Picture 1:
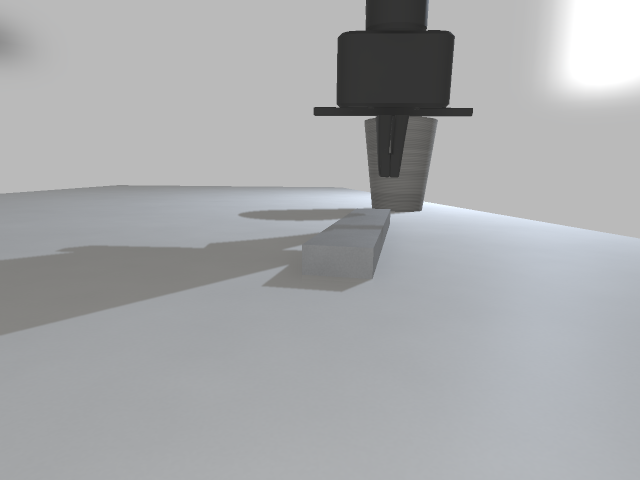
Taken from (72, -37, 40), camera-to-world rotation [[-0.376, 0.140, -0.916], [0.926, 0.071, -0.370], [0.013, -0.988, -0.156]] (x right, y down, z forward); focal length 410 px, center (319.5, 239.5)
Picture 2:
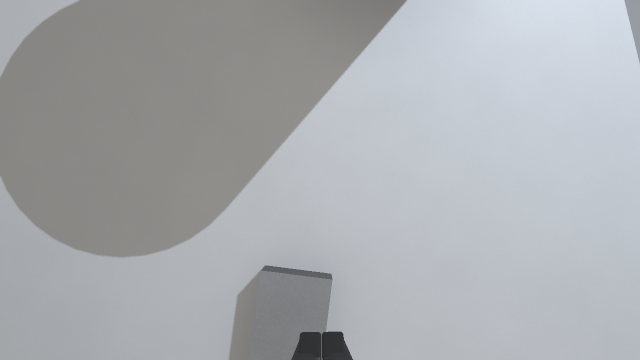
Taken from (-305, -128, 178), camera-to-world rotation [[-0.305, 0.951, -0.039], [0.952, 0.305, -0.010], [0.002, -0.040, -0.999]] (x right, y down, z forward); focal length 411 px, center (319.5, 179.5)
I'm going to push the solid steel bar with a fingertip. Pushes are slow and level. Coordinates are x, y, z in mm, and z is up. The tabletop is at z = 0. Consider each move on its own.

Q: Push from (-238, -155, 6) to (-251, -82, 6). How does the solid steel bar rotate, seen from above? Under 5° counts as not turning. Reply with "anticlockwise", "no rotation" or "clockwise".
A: clockwise

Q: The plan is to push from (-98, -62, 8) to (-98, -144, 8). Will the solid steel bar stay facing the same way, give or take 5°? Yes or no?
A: No

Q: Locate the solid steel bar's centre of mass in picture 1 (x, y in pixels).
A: (361, 230)
